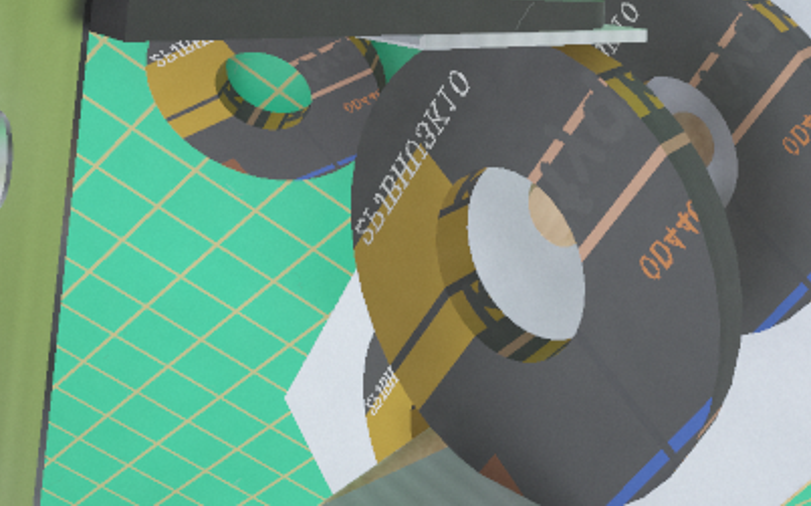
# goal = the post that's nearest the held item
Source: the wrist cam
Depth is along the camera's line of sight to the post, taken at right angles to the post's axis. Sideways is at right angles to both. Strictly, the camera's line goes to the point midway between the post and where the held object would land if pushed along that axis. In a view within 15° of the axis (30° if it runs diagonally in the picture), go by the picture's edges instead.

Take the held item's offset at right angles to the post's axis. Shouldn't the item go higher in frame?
Yes
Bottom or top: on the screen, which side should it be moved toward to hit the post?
top
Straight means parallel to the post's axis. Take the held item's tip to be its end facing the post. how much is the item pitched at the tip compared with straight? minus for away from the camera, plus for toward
-5°
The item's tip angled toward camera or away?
away
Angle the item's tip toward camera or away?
toward
